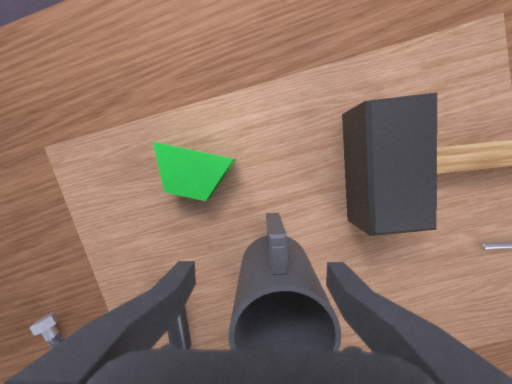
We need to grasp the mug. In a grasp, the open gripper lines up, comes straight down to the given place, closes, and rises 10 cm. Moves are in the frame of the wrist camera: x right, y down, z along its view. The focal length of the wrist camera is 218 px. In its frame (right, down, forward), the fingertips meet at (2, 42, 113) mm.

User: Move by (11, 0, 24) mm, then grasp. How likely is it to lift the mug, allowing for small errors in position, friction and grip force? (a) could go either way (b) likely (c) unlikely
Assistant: c
